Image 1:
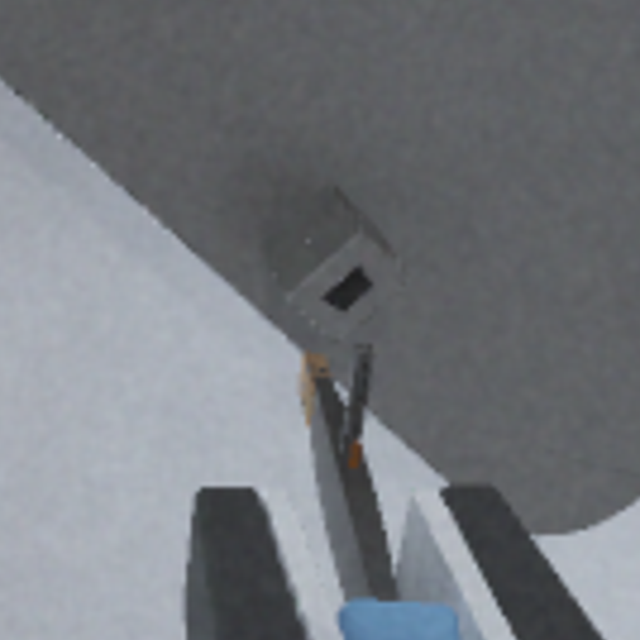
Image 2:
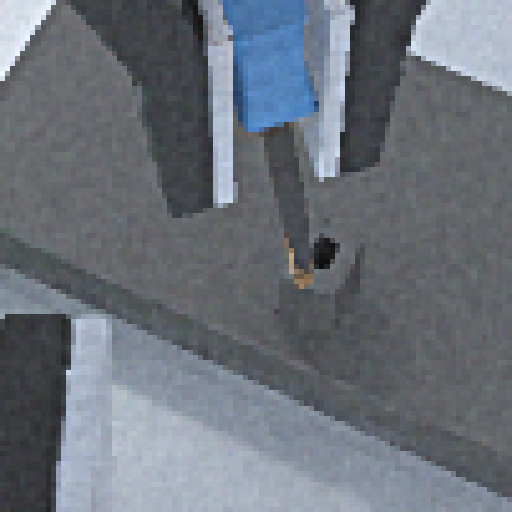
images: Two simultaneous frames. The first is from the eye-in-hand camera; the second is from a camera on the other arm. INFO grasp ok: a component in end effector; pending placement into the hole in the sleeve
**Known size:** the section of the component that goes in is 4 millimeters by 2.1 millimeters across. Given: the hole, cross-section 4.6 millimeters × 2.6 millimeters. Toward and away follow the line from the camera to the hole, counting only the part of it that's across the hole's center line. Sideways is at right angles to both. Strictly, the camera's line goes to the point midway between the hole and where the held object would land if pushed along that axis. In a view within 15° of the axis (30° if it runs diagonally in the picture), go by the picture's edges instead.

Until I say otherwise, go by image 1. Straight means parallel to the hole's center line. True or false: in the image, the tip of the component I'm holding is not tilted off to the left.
True
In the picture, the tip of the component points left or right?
right
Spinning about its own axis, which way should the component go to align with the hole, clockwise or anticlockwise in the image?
It should go clockwise.
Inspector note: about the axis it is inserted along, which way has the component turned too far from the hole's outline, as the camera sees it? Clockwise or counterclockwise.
counterclockwise
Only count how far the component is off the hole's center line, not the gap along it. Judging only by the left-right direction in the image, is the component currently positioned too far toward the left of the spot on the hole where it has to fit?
Yes
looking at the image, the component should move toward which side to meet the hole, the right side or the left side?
the right side
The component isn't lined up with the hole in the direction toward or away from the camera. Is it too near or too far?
Too far
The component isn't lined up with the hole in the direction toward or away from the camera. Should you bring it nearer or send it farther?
Nearer
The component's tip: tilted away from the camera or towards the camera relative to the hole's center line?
away
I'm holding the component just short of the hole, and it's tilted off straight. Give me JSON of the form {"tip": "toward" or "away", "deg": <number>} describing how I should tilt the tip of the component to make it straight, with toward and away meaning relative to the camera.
{"tip": "toward", "deg": 4}
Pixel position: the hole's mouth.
(349,290)
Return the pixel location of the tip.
(311,369)
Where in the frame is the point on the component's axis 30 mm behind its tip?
(360,550)
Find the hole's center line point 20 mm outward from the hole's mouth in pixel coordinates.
(409,394)
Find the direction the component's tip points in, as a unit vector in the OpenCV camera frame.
[0.09, -0.47, 0.88]
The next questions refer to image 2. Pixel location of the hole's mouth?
(323,253)
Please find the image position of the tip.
(302,274)
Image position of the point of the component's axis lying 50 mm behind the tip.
(262,45)
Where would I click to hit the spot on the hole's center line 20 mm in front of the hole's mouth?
(331,173)
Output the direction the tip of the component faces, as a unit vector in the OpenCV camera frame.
[0.11, 0.48, 0.87]
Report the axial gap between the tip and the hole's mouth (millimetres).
6 mm
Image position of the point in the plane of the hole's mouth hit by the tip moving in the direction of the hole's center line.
(300,297)
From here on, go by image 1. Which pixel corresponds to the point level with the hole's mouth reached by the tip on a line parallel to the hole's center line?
(296,337)
